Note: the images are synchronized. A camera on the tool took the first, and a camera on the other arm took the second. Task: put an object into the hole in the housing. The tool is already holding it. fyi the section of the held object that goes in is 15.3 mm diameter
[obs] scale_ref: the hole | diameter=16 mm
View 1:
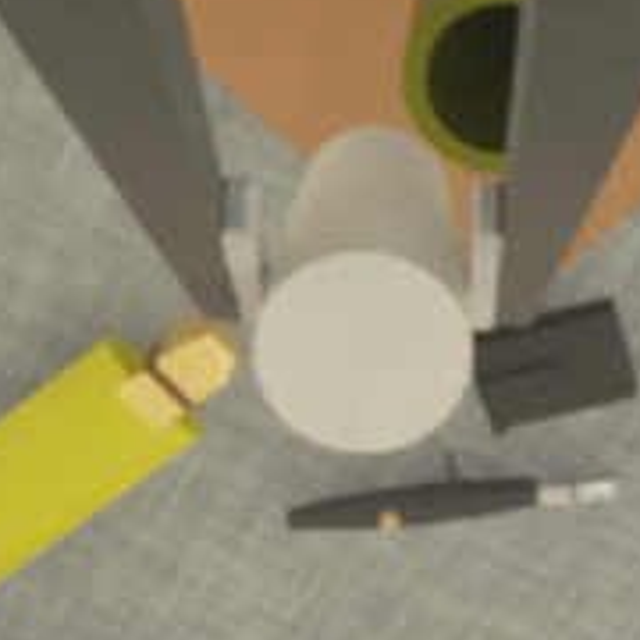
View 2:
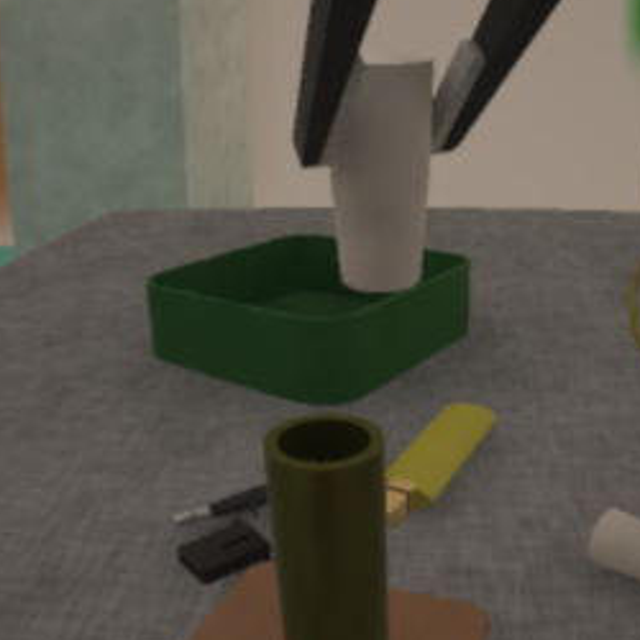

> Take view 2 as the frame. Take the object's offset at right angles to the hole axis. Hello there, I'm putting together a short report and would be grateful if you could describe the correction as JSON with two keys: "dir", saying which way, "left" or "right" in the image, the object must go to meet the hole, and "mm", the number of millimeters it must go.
{"dir": "left", "mm": 10.1}
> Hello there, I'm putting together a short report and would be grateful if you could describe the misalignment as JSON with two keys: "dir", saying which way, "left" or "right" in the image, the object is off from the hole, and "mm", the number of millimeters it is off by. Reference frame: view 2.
{"dir": "right", "mm": 10.1}
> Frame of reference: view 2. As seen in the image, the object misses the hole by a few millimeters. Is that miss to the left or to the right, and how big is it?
To the right, 10.1 mm
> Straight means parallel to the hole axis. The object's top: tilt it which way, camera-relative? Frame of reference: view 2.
Away from the camera.
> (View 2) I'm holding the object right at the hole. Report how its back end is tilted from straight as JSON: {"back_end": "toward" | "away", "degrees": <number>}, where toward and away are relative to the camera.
{"back_end": "toward", "degrees": 7}
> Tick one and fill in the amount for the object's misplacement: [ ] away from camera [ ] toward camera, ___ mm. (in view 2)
Away from camera, 3.8 mm
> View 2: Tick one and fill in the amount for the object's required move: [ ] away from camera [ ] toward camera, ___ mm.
Toward camera, 3.8 mm
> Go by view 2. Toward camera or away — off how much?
3.8 mm away from the camera.
